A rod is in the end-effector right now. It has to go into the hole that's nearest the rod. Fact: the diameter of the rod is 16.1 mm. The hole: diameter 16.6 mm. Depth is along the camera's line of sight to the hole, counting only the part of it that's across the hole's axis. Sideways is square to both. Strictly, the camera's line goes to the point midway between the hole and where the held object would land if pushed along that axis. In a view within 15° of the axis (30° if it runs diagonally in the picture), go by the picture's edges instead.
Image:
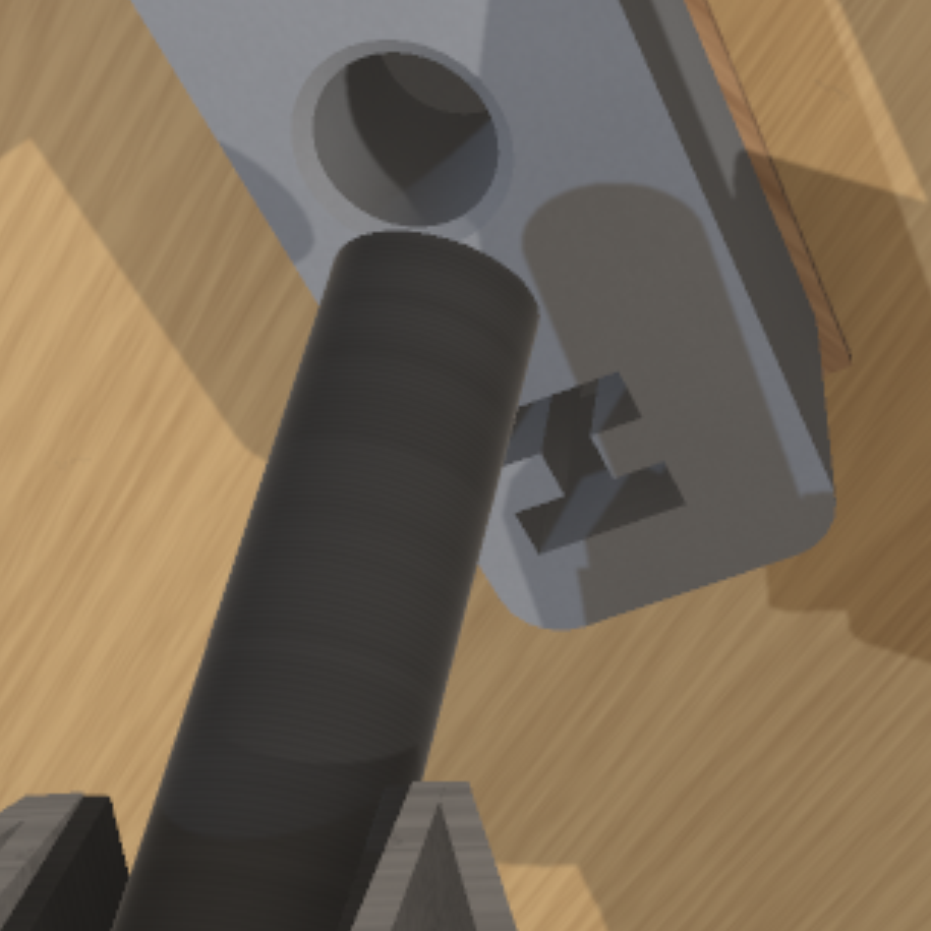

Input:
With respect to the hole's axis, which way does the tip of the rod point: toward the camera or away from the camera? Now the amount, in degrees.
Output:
toward, 31°
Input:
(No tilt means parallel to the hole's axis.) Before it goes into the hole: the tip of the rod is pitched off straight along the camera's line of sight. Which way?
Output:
Toward the lens
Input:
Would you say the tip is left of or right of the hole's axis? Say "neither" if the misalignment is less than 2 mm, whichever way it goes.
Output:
right
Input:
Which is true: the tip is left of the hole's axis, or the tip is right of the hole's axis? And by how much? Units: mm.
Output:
right, 6.9 mm
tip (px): (437, 295)
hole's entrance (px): (403, 148)
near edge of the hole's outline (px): (435, 68)
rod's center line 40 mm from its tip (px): (296, 778)
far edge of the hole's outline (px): (373, 224)
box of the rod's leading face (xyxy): [333, 230, 538, 354]
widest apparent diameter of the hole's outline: 195 px
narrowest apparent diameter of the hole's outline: 167 px
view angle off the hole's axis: 23°
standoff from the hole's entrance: 26.9 mm
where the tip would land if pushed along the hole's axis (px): (480, 170)
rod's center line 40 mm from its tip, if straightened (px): (335, 591)
